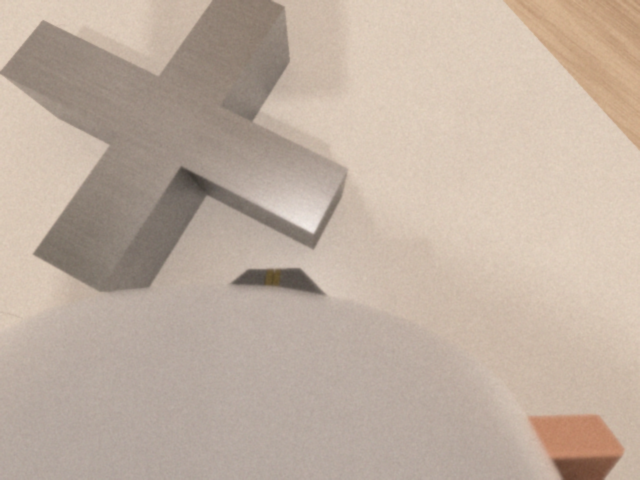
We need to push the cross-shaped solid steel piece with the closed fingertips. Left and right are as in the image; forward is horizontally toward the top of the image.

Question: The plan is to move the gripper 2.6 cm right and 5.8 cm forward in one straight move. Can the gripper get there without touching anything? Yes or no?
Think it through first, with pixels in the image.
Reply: Path of the gripper's tip: (275, 282) to (368, 86)
Height above the table: 1.0 cm to 1.0 cm
After 0.9 cm, a finger hits the cross-shaped solid steel piece at (313, 238).
Answer: No
